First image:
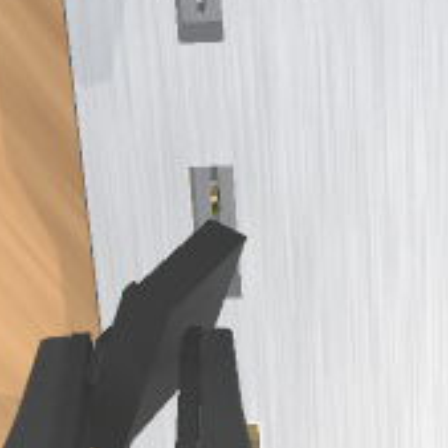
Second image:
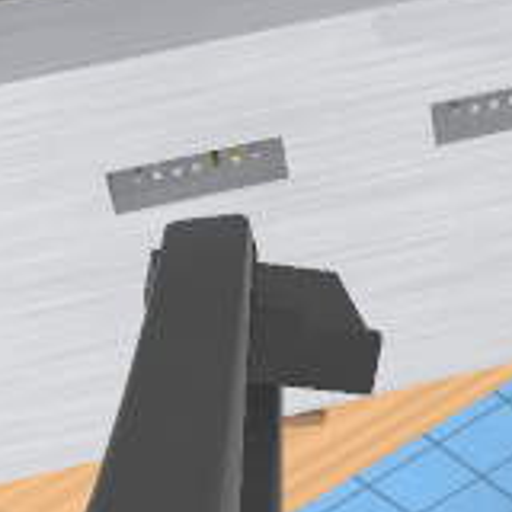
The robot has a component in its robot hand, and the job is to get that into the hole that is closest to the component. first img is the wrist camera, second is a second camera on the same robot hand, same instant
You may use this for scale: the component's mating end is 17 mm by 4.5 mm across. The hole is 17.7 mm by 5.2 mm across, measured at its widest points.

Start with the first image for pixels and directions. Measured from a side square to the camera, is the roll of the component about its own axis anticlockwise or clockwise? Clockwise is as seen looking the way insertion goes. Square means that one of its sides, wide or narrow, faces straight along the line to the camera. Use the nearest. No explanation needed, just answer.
anticlockwise

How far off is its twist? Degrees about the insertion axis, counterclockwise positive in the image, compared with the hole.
-21.6

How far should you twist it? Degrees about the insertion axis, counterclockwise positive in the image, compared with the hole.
+21.6

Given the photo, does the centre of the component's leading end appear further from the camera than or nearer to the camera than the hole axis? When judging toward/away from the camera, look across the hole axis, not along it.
nearer

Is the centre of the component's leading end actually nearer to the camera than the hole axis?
yes

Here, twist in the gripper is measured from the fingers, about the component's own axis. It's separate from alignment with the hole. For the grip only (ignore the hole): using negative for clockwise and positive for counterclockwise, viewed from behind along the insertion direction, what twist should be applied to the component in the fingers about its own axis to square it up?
22.1°

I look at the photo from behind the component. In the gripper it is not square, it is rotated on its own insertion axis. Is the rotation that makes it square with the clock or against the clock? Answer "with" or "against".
against

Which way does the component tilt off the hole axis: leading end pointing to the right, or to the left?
right
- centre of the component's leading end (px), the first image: (207, 290)
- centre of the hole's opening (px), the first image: (215, 234)
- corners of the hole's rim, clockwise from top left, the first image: (188, 167), (232, 165), (242, 298), (199, 300)
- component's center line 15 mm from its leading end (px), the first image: (146, 353)
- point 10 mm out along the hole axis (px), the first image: (213, 271)
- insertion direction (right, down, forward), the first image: [-0.05, -0.38, 0.92]
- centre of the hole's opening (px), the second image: (198, 175)
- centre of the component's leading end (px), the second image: (240, 283)
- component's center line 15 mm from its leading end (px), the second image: (258, 333)
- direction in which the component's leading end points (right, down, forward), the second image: [-0.23, -0.16, 0.96]
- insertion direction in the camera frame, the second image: [-0.23, -0.51, 0.83]
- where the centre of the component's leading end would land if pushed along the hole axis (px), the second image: (217, 169)
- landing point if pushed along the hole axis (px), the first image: (212, 219)
